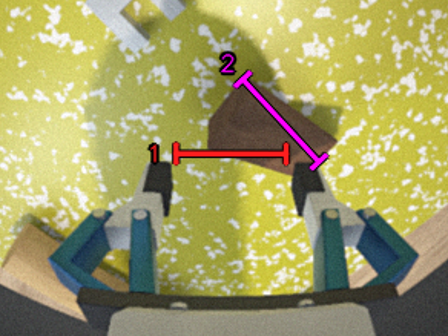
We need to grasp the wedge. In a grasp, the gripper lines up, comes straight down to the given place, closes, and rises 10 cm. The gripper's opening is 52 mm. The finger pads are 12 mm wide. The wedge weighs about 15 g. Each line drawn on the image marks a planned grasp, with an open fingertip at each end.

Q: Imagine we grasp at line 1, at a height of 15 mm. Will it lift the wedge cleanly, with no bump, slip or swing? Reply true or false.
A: false
